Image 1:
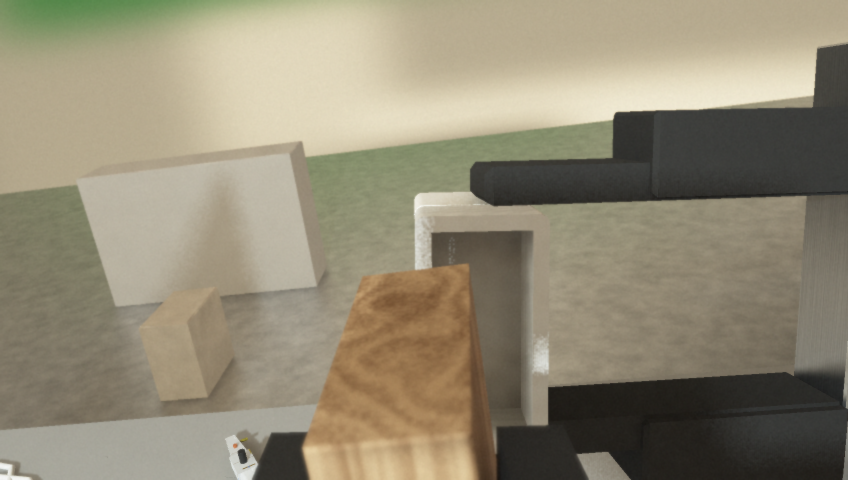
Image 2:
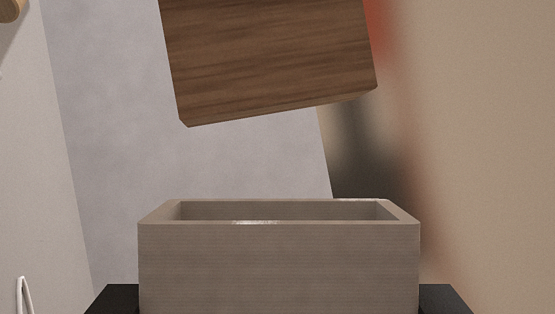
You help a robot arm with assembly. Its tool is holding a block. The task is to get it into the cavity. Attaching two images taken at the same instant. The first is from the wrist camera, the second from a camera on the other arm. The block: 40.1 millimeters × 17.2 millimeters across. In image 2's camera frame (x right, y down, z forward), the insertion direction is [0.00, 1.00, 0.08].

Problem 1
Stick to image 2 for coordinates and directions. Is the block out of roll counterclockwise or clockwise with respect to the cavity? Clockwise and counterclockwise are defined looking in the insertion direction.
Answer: Counterclockwise
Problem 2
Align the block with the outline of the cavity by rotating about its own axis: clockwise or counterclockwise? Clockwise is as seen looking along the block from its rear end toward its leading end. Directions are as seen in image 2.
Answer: Clockwise
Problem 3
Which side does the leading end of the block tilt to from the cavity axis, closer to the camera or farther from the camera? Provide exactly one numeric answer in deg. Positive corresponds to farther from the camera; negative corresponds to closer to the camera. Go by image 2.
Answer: -4
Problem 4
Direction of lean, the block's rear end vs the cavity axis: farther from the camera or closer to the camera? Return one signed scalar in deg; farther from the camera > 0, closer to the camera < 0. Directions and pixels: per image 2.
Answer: 4
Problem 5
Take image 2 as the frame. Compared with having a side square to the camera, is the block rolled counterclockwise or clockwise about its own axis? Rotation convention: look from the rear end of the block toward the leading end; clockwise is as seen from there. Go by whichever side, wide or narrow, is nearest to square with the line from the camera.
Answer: Counterclockwise
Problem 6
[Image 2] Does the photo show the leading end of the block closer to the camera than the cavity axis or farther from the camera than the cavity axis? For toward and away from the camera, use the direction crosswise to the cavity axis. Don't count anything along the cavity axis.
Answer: Farther
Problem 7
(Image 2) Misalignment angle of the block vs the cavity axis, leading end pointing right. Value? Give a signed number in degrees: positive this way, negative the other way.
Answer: 10
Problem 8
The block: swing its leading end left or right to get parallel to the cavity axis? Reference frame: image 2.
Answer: Left
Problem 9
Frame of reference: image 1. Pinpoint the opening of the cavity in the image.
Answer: (483, 338)
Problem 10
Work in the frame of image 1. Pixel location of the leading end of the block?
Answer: (433, 377)
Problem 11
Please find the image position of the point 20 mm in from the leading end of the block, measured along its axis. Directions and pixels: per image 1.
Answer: (428, 450)
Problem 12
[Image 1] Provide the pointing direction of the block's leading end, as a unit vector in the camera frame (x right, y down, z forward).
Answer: [0.05, -0.34, 0.94]
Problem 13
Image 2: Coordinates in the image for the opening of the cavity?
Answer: (278, 209)
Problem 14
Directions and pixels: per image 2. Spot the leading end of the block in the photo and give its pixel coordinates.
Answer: (276, 109)
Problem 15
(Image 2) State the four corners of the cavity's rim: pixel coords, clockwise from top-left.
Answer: (157, 220), (180, 201), (376, 201), (400, 220)
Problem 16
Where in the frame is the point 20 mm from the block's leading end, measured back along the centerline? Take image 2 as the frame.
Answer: (259, 18)
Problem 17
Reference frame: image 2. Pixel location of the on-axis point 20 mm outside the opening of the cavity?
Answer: (278, 107)
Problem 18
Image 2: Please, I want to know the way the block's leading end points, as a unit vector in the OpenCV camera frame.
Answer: [0.18, 0.98, 0.00]
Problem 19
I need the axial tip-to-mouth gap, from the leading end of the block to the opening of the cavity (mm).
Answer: 19.9 mm
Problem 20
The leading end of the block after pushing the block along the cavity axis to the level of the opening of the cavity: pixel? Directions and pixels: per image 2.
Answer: (276, 200)
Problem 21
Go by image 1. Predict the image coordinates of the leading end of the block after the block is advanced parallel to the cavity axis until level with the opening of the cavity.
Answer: (430, 341)
